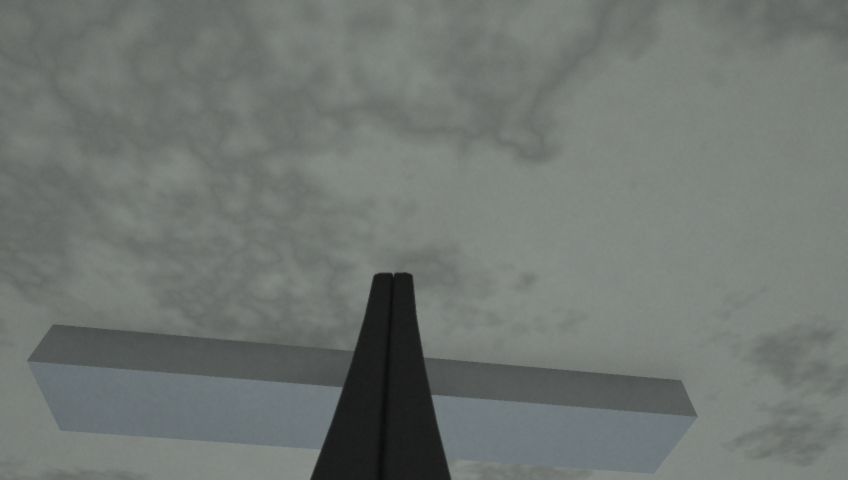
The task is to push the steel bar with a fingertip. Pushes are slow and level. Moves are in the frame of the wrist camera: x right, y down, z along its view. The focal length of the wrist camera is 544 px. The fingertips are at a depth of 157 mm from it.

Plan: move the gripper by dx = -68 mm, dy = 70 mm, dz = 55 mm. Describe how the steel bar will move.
It slides, and turns counterclockwise by about 25° (seen from above).

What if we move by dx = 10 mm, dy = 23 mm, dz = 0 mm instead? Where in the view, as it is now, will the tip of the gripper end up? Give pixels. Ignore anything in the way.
[427, 361]

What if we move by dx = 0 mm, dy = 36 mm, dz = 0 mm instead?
[394, 408]

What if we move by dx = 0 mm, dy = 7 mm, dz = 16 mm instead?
[396, 301]
